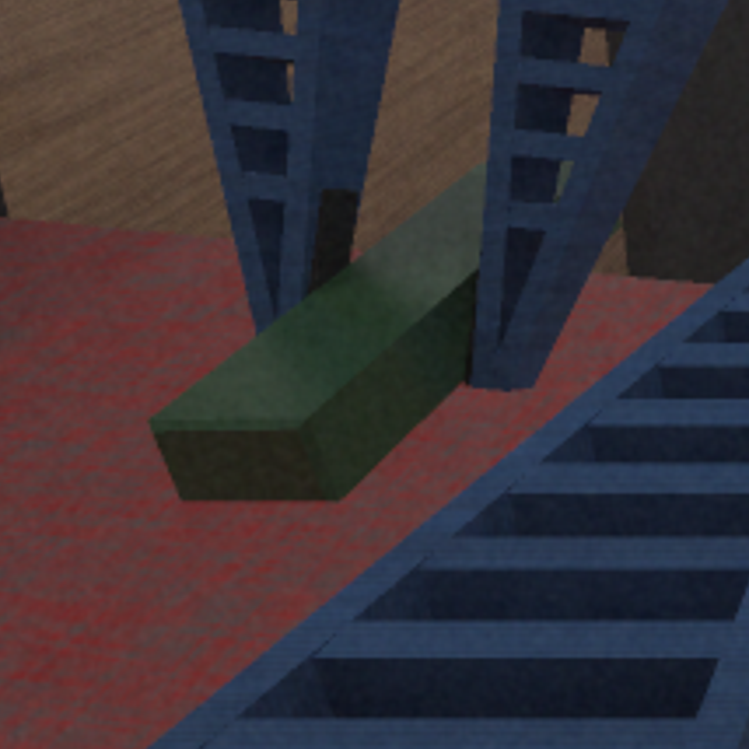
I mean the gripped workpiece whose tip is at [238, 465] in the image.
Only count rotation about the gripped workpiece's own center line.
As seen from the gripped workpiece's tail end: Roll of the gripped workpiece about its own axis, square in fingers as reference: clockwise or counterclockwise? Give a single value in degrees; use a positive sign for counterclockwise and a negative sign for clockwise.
-9
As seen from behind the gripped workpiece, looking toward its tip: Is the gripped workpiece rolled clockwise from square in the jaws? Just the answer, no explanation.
yes
